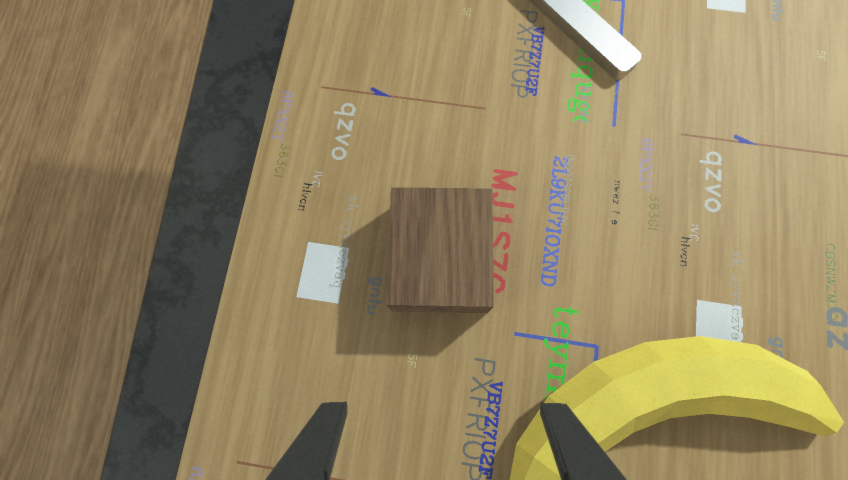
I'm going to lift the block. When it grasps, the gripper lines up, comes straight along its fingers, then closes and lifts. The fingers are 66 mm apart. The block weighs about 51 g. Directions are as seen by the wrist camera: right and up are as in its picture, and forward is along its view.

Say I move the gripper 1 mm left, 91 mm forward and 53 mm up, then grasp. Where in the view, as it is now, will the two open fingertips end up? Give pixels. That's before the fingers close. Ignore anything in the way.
[372, 248] and [499, 248]

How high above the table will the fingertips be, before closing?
10 mm

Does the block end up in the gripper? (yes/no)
yes

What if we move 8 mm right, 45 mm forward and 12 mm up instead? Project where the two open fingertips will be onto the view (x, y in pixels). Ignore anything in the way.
[380, 345] and [534, 345]

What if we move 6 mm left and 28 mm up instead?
[330, 325] and [522, 325]

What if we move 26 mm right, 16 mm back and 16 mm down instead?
[424, 474] and [636, 476]

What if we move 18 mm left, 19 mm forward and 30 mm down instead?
[308, 470] and [481, 471]
